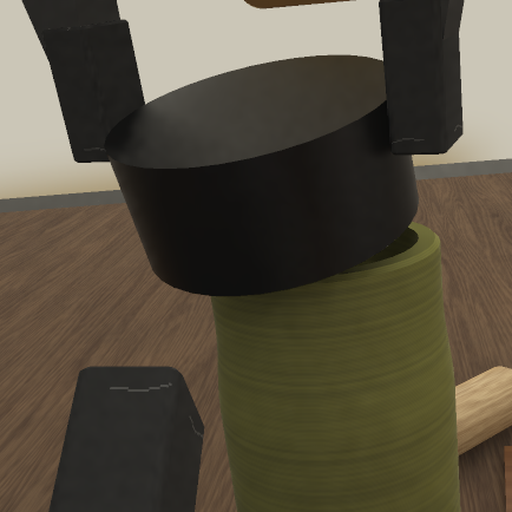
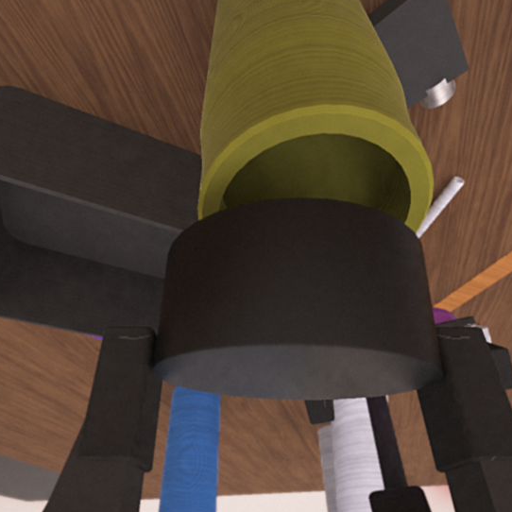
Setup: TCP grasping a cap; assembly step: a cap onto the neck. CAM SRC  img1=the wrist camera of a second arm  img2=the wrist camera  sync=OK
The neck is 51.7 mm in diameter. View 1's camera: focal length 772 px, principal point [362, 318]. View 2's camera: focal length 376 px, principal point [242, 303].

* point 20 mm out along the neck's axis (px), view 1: [313, 152]
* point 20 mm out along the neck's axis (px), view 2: [321, 292]
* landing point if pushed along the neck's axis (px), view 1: [287, 255]
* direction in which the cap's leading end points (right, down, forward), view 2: [0.04, -0.93, 0.37]
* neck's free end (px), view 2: [311, 222]

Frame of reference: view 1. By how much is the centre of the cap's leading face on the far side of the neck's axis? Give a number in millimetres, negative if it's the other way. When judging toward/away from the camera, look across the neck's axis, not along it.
-6.6
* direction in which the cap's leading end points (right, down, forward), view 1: [0.19, 0.82, 0.55]

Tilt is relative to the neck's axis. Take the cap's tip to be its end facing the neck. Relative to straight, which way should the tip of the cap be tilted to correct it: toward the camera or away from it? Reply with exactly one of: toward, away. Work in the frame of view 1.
toward

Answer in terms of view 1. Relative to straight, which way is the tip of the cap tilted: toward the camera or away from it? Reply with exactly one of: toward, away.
away
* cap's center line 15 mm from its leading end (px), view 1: [265, 154]

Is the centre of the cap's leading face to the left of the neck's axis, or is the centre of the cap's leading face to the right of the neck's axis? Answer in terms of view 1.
left

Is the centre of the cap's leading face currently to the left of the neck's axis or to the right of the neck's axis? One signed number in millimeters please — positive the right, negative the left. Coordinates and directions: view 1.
-7.8
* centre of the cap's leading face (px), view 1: [283, 221]
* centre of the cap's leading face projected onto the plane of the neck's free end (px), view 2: [288, 250]

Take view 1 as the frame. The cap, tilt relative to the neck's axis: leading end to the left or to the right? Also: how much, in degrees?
right, 7 degrees
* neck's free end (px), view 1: [322, 243]
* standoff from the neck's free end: 7.2 mm
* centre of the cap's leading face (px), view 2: [290, 273]
